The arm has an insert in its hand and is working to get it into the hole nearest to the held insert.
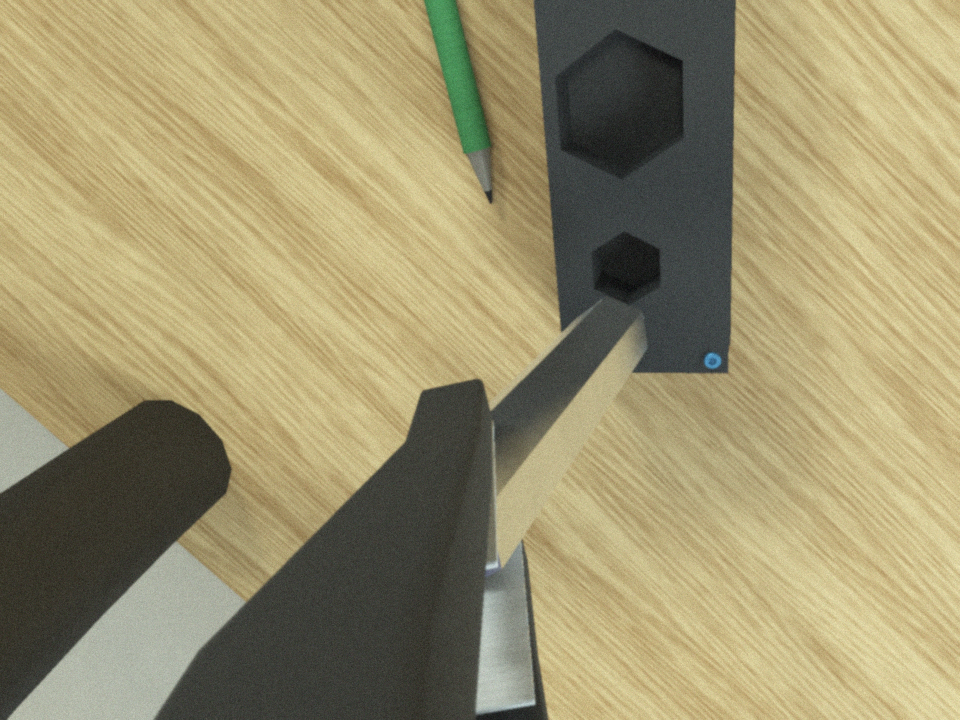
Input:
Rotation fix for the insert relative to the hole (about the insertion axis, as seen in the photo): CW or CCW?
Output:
CW
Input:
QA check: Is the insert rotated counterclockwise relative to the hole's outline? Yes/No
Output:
Yes
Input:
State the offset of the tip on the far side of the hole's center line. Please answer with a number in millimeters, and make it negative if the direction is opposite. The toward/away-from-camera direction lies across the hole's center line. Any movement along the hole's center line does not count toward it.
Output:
8.5
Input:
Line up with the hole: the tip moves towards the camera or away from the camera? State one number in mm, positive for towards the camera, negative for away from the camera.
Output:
8.5
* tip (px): [612, 332]
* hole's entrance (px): [625, 269]
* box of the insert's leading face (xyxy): [579, 297, 647, 365]
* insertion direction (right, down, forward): [0.29, -0.39, 0.87]
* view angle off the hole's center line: 17.2 degrees
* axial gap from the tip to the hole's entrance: 38.4 mm
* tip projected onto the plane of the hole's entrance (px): [625, 293]
